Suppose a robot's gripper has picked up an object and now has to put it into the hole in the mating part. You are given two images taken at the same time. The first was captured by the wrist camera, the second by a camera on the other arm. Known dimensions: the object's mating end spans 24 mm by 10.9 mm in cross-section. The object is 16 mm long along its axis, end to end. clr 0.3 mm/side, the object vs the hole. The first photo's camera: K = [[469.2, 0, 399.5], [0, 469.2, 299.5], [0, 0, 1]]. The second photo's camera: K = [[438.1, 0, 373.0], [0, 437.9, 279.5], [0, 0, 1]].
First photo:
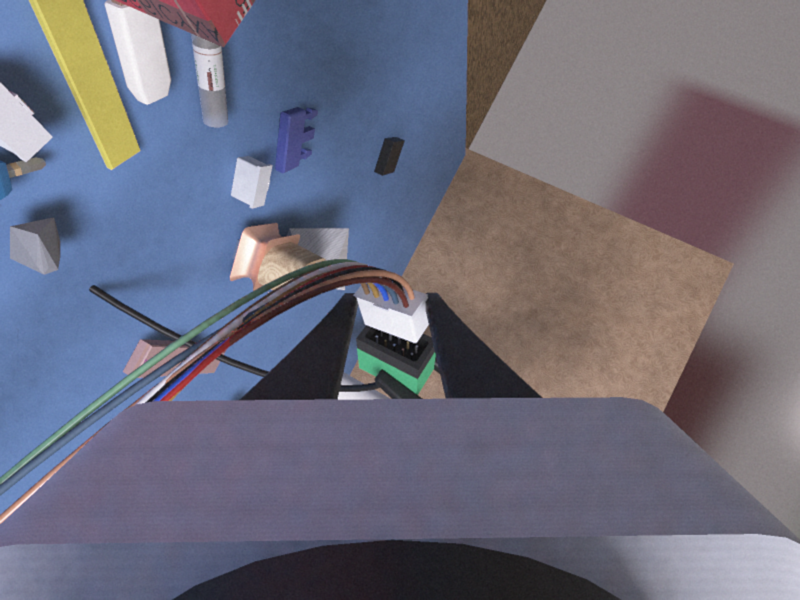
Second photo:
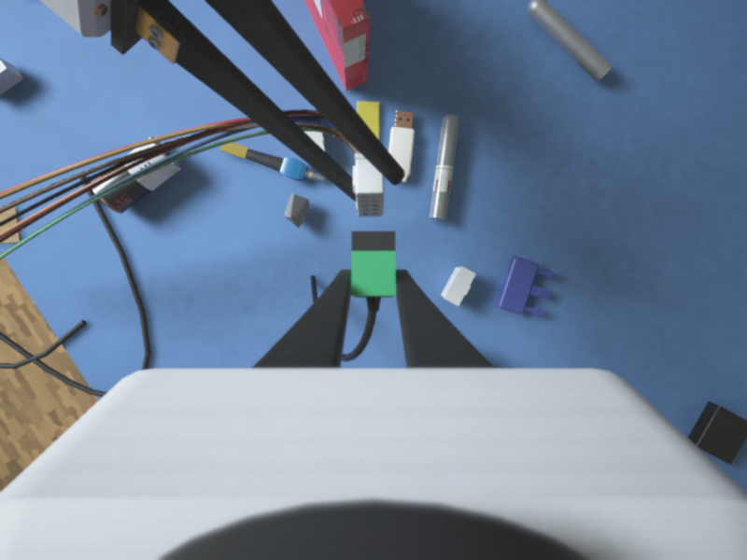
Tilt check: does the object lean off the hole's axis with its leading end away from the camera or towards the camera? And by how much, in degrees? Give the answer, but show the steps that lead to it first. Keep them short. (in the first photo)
If it were straight, the object would be seen about 36° from end-on
It's seen about 41° from end-on
Its back end leans 41 - 36 = 5° away from the camera, so its leading end points towards the camera
Final answer: 5 degrees towards

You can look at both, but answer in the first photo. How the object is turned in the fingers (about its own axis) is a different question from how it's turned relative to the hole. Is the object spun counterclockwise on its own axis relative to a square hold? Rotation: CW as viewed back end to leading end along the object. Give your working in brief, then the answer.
Across its leading end, its midline runs from (371, 314) to (423, 333)
Square in the fingers, that would run from (366, 327) to (426, 320)
So it's rolled about 31° clockwise
Final answer: no

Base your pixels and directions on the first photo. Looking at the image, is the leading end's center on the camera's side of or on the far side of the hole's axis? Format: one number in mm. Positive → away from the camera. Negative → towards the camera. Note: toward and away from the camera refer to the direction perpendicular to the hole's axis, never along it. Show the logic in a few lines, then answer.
The first photo: leading end at (396, 323), hole at (396, 339)
The second photo: leading end at (370, 205), hole at (373, 237)
Let g be the gap along the axis, d the offset away from the first photo's camera, and s the offset to the right in the first photo
s ≈ -0.2 mm
In the first photo it looks 6.1 mm out along the axis: 0.55 g + 0.83 d = 6.1
In the second photo it looks 12.9 mm out along the axis: 0.99 g - 0.08 d + 0.14 s = 12.9
Solving: g = 13.0 mm, d = -1.2 mm
Final answer: -1.2

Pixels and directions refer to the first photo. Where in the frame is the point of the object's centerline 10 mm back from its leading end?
(392, 306)

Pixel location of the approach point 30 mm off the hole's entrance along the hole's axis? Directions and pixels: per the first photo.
(397, 293)

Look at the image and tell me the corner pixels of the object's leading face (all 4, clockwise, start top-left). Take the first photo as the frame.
(378, 305), (429, 323), (416, 343), (363, 324)

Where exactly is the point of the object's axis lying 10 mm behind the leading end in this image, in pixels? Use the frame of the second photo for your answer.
(370, 183)

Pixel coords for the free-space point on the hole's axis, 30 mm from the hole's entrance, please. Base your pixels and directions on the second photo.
(373, 165)

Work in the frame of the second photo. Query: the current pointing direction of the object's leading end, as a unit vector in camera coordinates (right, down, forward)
[0.01, 0.97, -0.25]

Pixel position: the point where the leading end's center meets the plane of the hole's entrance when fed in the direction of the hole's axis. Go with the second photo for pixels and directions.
(370, 237)

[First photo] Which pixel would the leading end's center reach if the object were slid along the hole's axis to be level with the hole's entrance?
(396, 342)
